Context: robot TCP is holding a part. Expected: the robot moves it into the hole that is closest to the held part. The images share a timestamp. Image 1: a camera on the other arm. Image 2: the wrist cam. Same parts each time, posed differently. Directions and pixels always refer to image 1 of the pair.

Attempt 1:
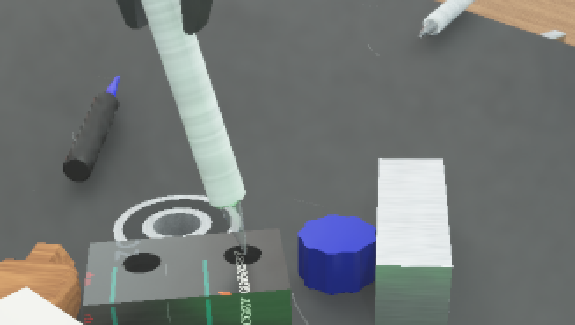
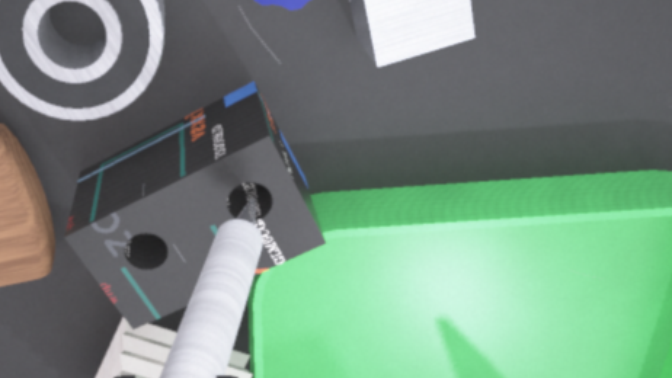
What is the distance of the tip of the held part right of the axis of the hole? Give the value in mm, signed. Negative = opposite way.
+1

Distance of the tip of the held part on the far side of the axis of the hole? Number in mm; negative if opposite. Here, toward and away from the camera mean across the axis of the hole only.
0

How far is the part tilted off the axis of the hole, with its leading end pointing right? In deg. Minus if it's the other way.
+14

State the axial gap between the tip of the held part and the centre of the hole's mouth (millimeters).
0 mm

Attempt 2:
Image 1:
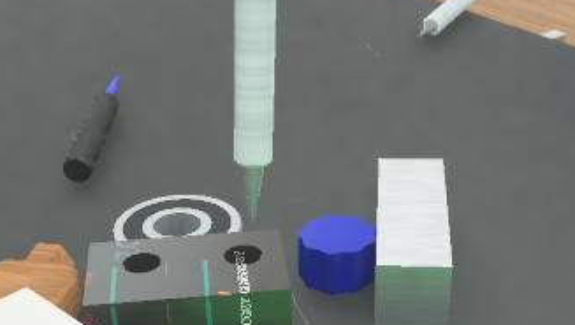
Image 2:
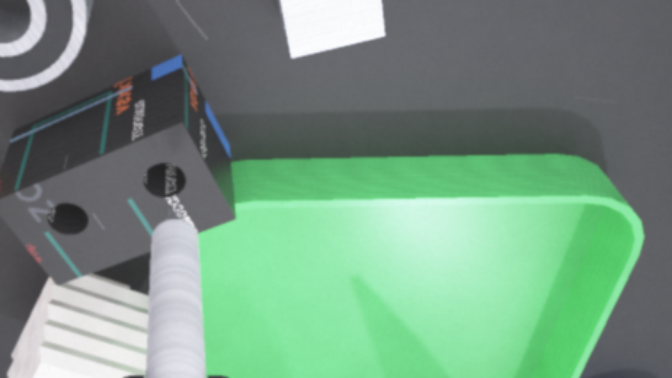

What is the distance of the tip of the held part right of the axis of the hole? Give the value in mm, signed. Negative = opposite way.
+3

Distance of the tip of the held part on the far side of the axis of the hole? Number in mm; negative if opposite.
0

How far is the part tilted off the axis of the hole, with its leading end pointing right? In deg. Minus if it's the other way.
-4

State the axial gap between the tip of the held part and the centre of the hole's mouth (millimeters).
11 mm

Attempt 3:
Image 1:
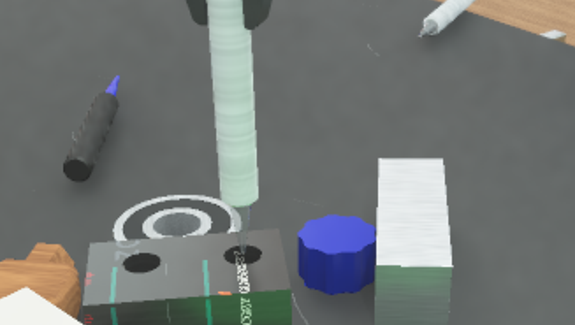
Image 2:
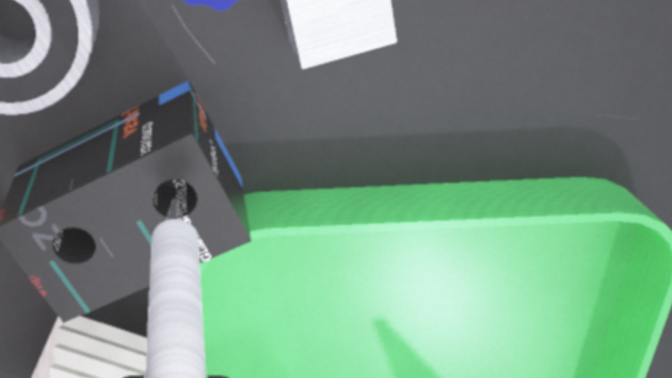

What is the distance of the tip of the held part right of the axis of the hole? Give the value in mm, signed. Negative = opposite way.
0

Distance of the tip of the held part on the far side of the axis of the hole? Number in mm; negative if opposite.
0

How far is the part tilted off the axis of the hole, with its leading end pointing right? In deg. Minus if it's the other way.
0

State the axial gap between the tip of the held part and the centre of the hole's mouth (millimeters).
1 mm

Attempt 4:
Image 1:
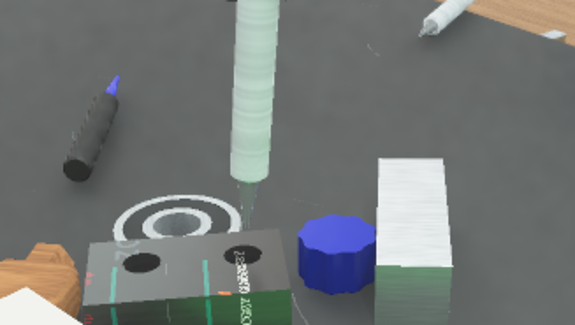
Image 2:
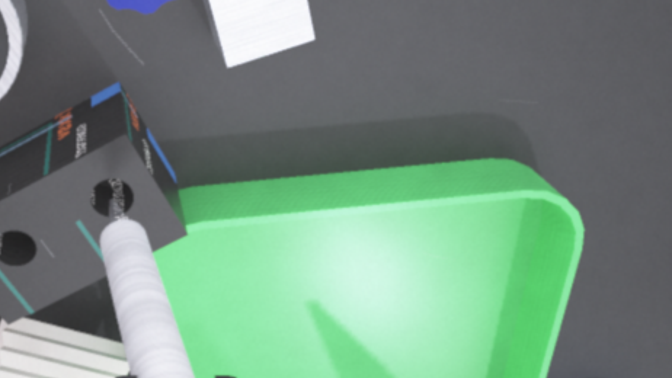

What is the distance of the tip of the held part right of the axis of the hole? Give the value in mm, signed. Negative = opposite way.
+1

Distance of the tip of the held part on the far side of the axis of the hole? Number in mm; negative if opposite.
+3

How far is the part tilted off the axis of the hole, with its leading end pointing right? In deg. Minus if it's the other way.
-5

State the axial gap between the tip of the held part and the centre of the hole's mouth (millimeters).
7 mm
